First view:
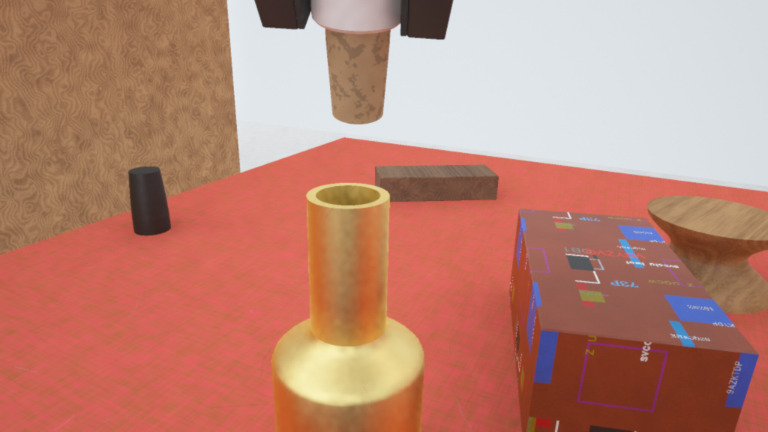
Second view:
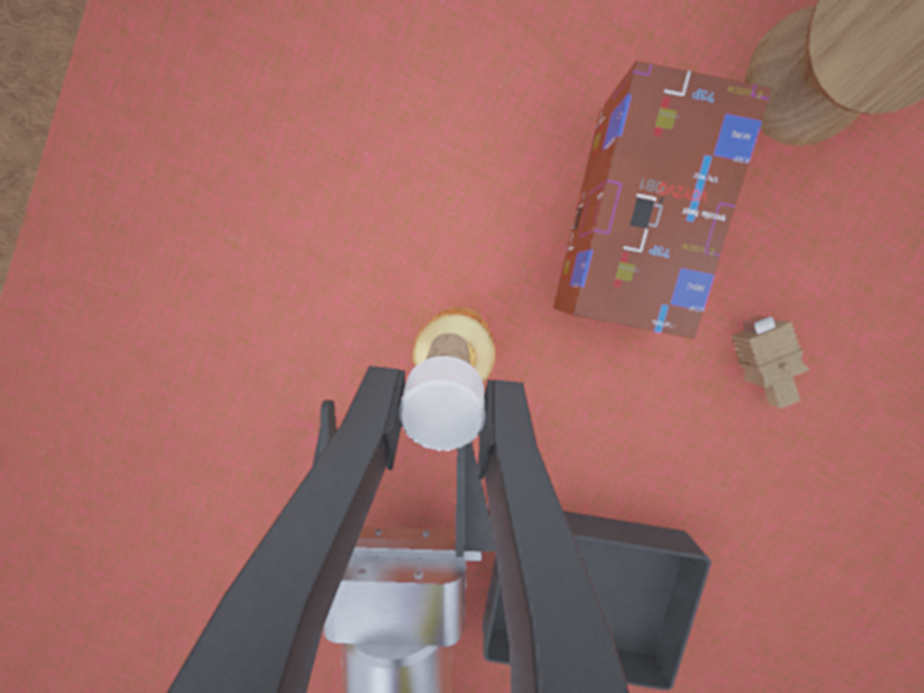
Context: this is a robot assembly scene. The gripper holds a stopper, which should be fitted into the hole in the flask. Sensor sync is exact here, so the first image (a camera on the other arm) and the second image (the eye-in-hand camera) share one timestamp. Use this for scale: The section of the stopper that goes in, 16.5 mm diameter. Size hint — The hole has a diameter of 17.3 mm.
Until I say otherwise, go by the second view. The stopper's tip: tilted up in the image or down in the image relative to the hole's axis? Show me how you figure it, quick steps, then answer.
Tip at [449, 350]
30 mm back along its center line: [444, 397]
If it were straight, that would be at [442, 369]
The difference has a component of 29.3 px down in the image
At about 3.39 px/mm, that's 29.3 / 3.39 = 8.6 mm
Its back end leans asin(8.6 / 30) = 17° that way, so its tip points up in the image
So: Up
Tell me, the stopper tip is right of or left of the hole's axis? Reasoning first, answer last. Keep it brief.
Tip at [449, 350], hole at [447, 377]
Gap along the axis ≈ 19.4 mm
Pushed straight in, it lands at [452, 342]
Its miss has a component of 4.8 px right
Scale that way ≈ 2.4 px/mm
Offset = 4.8 / 2.4 = 2.0 mm
So: Right
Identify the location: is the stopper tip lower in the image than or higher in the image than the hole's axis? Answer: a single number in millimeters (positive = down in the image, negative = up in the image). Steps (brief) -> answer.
Tip at [449, 350], hole at [447, 377]
Gap along the axis ≈ 19.4 mm
Pushed straight in, it lands at [452, 342]
Its miss has a component of 35.4 px up in the image
Scale that way ≈ 2.36 px/mm
Offset = 35.4 / 2.36 = 15.0 mm
So: -15.0
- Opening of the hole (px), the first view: [348, 194]
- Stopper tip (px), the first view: [357, 112]
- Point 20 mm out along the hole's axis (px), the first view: [347, 119]
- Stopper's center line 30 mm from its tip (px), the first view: [357, 1]
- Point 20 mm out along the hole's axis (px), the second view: [444, 391]
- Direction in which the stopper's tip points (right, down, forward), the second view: [0.02, -0.44, 0.90]
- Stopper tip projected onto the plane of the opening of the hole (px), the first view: [357, 179]
